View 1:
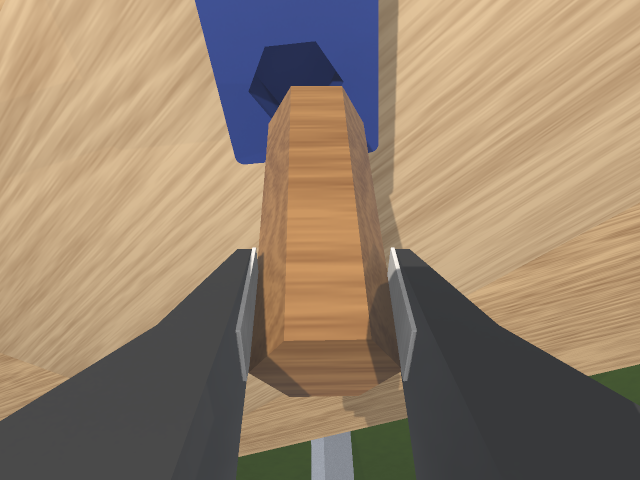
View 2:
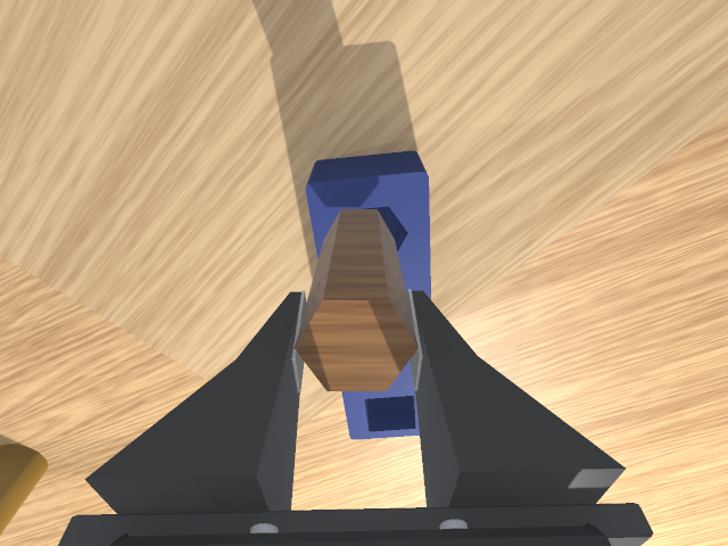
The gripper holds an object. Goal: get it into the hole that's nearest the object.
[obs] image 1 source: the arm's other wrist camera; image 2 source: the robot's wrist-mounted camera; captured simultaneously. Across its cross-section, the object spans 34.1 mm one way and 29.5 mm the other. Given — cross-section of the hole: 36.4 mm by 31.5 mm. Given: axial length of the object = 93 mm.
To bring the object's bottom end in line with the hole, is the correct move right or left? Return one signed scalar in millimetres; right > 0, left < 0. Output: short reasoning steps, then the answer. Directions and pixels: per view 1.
Tip at x=316, y=123, hole at x=295, y=86
Gap along the axis ≈ 16.9 mm
Pushed straight in, it lands at x=315, y=102
Its miss has a component of 19.4 px right
Scale that way ≈ 2.61 px/mm
Offset = 19.4 / 2.61 = 7.4 mm
Answer: -7.4
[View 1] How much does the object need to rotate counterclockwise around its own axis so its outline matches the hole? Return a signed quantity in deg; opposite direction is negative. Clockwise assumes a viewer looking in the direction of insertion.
6
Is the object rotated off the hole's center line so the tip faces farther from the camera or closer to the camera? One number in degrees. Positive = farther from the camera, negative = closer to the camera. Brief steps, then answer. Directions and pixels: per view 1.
If it were straight, the object would be seen about 28° from end-on
It's seen about 35° from end-on
Its back end leans 35 - 28 = 7° farther from the camera, so its tip points closer to the camera
Answer: -7
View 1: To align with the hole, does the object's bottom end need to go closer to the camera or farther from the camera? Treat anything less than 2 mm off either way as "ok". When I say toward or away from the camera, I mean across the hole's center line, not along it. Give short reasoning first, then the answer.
View 1: tip at x=316, y=123, hole at x=295, y=86
View 2: tip at x=359, y=239, hole at x=373, y=236
Let g be the gap along the axis, d the offset away from view 1's camera, and s the offset to the right in view 1
s ≈ 7.4 mm
In view 1 it looks 12.1 mm out along the axis: 0.39 g + 0.92 d - 0.05 s = 12.1
In view 2 it looks 1.1 mm out along the axis: 0.43 g - 0.9 d - 0.06 s = 1.1
Solving: g = 16.9 mm, d = 6.4 mm
Answer: Closer
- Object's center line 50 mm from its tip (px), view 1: x=320, y=227
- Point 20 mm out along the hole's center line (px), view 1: x=294, y=110
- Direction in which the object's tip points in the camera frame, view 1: [-0.02, -0.76, 0.65]
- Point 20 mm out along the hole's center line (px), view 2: x=374, y=254
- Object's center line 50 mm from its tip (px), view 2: x=358, y=282
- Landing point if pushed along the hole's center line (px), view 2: x=359, y=225
